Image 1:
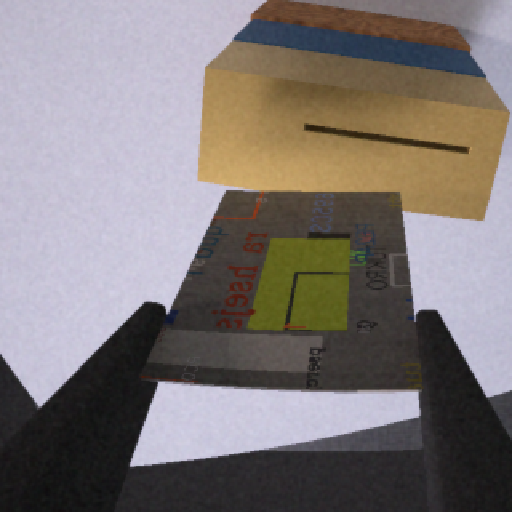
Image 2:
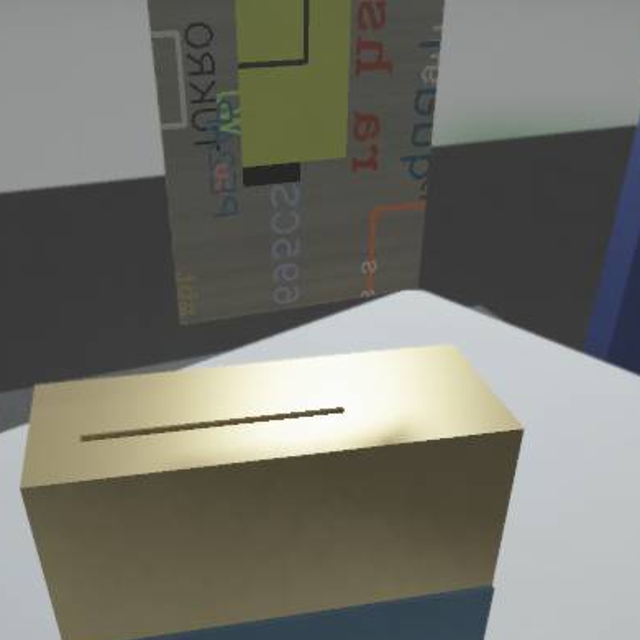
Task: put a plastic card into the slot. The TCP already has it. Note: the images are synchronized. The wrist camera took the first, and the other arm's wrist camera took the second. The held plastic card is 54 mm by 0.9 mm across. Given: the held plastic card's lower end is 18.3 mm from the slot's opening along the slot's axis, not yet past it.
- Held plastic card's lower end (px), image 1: (312, 192)
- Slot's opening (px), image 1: (388, 139)
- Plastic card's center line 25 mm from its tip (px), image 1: (304, 232)
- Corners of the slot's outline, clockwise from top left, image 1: (306, 124), (469, 147), (468, 153), (305, 130)
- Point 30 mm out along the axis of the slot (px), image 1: (392, 176)
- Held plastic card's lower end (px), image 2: (304, 305)
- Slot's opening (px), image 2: (215, 423)
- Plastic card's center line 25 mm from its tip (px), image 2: (304, 183)
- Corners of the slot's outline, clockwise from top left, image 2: (82, 435), (340, 407), (343, 412), (82, 441)
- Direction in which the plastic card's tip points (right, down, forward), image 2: [0.01, 0.80, 0.60]
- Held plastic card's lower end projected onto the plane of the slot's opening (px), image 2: (304, 381)
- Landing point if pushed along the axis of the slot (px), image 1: (316, 169)
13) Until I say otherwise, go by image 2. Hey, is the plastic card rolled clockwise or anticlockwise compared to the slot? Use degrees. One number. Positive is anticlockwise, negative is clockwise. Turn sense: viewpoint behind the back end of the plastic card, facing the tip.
9
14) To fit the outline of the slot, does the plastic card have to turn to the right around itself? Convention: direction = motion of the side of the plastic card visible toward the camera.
No
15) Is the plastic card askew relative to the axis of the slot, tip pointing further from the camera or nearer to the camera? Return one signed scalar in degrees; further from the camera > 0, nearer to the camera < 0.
0
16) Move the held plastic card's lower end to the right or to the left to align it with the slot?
Left
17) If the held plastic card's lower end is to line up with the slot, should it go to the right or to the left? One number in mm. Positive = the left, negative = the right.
19.7
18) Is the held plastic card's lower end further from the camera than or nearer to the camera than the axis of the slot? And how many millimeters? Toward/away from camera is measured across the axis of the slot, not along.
17.2 mm further
